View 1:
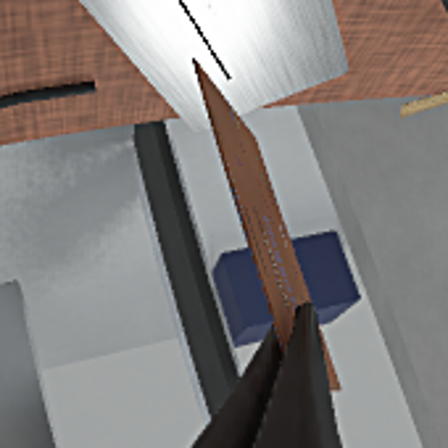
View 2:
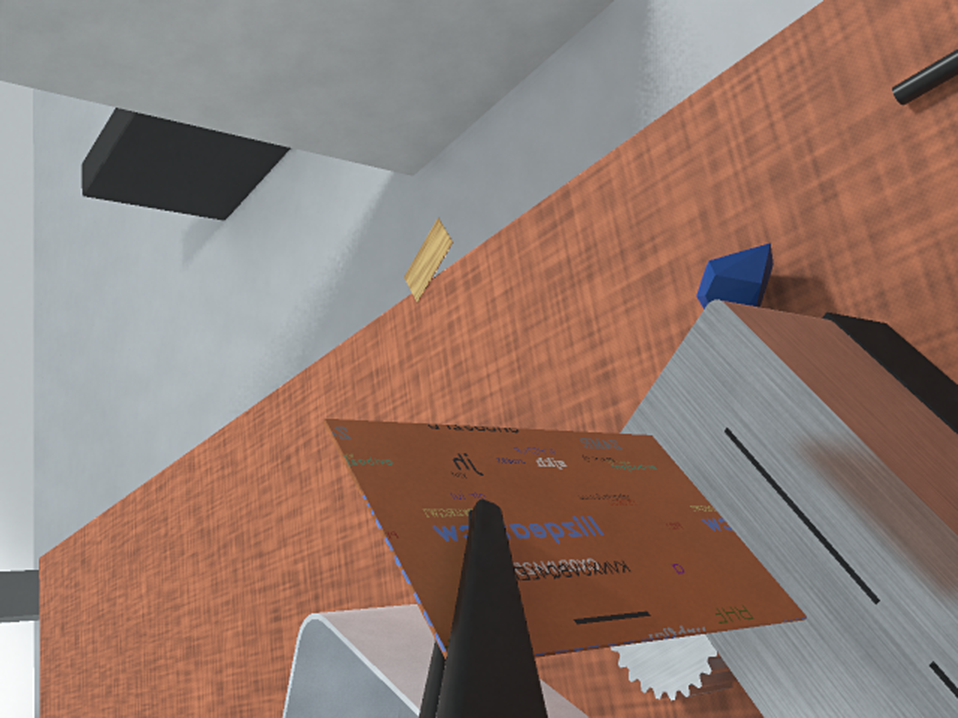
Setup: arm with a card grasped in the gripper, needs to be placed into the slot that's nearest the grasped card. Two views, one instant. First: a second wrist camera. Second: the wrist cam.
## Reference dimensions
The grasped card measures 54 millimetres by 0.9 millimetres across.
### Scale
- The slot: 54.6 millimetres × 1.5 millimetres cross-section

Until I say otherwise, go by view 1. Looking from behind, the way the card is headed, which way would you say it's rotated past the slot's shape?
Counterclockwise.
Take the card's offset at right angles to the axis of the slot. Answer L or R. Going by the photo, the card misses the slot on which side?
R
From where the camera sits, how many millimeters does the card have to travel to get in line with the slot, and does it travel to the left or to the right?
0.9 mm, to the left
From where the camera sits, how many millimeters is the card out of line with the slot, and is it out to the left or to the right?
0.9 mm, to the right
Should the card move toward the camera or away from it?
away
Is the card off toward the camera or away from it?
toward
